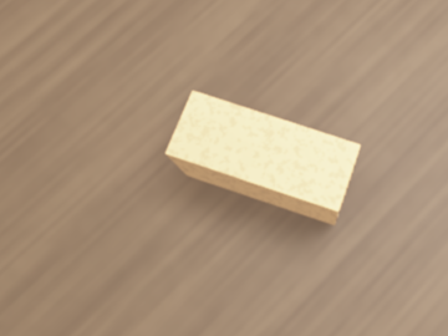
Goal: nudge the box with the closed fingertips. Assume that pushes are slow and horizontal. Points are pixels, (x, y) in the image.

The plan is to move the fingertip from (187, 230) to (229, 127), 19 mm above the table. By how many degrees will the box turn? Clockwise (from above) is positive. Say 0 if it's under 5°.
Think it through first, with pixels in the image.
In the image, it goes mostly up.
The center of mass is at (267, 161). Projected to the push's height, it's at (266, 157).
The push's line passes left of the center of mass.
Pushing up, left of the center of mass, turns it clockwise.
Answer: 40
